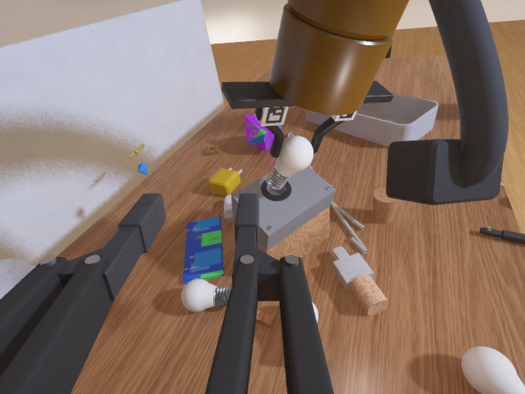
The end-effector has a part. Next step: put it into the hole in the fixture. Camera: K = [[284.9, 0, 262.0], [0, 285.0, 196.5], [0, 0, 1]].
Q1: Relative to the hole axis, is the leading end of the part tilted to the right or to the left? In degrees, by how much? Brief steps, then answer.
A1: Leading end at (273, 183)
50 mm back along its center line: (305, 140)
If it were straight, that would be at (278, 140)
The difference has a component of 26.7 px to the right
At about 1.28 px/mm, that's 26.7 / 1.28 = 20.9 mm
Its tail end leans asin(20.9 / 50) = 25° that way, so its leading end points to the left
Answer: Left, 25°
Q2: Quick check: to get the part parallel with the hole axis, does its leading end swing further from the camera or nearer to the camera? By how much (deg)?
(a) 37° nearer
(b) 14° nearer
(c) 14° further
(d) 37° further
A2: c
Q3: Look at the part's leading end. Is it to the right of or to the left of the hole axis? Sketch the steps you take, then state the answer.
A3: Leading end at (273, 183), hole at (276, 188)
Gap along the axis ≈ 11.9 mm
Pushed straight in, it lands at (272, 191)
Its miss has a component of 3.0 px to the left
Scale that way ≈ 1.07 px/mm
Offset = 3.0 / 1.07 = 2.8 mm
Answer: Left
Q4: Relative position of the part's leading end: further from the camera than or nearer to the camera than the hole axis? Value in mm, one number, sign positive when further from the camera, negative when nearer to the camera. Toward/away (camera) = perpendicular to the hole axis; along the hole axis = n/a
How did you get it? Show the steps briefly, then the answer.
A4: Leading end at (273, 183), hole at (276, 188)
Gap along the axis ≈ 11.9 mm
Pushed straight in, it lands at (272, 191)
Its miss has a component of 4.0 px nearer to the camera
Scale that way ≈ 0.82 px/mm
Offset = 4.0 / 0.82 = 4.9 mm
Answer: -4.9
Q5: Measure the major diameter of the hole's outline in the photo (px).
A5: 19 px
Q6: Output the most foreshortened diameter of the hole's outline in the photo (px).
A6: 14 px
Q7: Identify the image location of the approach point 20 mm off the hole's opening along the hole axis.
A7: (278, 173)
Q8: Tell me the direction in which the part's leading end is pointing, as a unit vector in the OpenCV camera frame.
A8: [-0.48, 0.66, 0.58]
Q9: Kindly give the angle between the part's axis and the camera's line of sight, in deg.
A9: 58°
